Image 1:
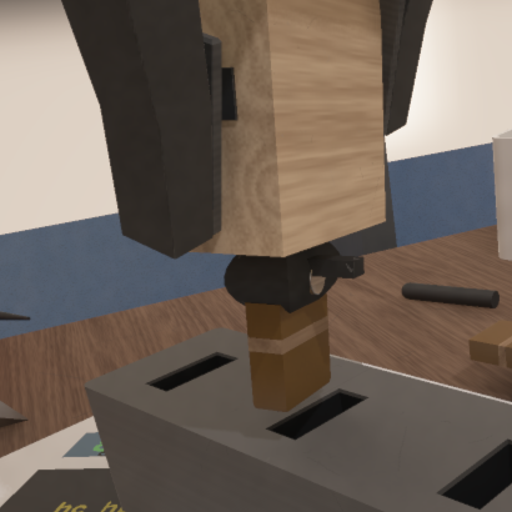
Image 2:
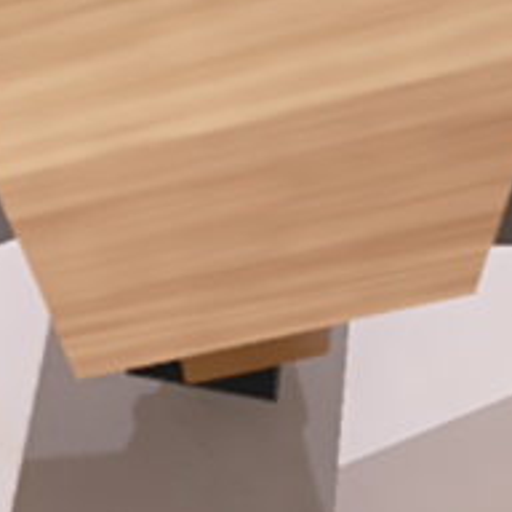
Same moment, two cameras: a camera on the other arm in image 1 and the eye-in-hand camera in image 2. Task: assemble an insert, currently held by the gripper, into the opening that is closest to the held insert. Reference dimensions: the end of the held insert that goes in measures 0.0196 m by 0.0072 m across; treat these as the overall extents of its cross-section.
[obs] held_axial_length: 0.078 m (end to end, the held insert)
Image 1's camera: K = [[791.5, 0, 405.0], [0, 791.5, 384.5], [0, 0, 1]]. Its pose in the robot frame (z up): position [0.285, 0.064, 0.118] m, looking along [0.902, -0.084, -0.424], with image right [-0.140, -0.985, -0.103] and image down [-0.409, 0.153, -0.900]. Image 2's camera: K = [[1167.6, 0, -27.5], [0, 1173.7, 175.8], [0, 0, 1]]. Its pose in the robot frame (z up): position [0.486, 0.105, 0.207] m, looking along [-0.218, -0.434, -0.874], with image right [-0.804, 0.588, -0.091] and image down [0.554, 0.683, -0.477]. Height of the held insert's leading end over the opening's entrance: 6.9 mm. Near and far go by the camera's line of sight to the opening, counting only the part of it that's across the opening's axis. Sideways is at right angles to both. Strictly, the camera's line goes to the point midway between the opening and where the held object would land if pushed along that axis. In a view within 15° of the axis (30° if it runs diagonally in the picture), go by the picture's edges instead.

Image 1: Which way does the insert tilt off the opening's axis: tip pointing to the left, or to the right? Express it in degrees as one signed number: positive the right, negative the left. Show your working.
Tip at (294, 394)
50 mm back along its center line: (277, 136)
If it were straight, that would be at (247, 140)
The difference has a component of 29.8 px to the right
At about 5.63 px/mm, that's 29.8 / 5.63 = 5.3 mm
Its back end leans asin(5.3 / 50) = 6° that way, so its tip points to the left
Final answer: -6
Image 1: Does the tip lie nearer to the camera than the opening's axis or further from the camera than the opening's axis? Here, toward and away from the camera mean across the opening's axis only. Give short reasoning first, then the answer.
Image 1: tip at (294, 394), opening at (318, 412)
Image 2: tip at (250, 346), opening at (204, 358)
Let g be the gap along the axis, d the offset away from image 1's camera, and s the offset to the right in image 1
s ≈ -4.3 mm
In image 1 it looks 4.4 mm out along the axis: 0.9 g + 0.44 d + 0.01 s = 4.4
In image 2 it looks 3.3 mm out along the axis: 0.35 g - 0.78 d + 0.51 s = 3.3
Solving: g = 6.9 mm, d = -4.0 mm
Final answer: nearer
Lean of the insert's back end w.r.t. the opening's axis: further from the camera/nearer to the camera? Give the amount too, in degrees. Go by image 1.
further, 5 deg
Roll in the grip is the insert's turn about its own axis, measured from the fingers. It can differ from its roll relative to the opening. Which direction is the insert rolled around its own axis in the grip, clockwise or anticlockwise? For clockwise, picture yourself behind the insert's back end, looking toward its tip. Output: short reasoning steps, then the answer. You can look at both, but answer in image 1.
Across its tip, its midline runs from (279, 393) to (309, 396)
Square in the fingers, that would run from (280, 392) to (307, 397)
So it's rolled about 9° anticlockwise
Final answer: anticlockwise
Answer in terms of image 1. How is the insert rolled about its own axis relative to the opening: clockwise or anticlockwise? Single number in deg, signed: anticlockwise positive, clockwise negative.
21
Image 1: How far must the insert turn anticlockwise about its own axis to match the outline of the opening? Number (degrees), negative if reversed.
-21
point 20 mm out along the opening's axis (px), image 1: (303, 324)
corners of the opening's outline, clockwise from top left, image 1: (269, 428), (339, 389), (365, 397), (295, 438)
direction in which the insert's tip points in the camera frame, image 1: [0.02, 0.94, 0.33]
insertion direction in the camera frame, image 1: [0.10, 0.90, 0.42]
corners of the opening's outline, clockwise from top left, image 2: (138, 319), (279, 344), (273, 398), (129, 372)
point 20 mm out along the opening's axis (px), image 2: (217, 305)
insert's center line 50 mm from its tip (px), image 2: (239, 165)
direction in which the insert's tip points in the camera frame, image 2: [0.22, 0.49, 0.84]
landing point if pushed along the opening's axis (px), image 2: (245, 363)
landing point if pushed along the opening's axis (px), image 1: (299, 424)
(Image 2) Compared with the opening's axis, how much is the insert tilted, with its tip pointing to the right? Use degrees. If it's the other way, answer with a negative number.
8
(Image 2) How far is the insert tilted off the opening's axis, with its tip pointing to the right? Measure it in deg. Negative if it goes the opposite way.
8
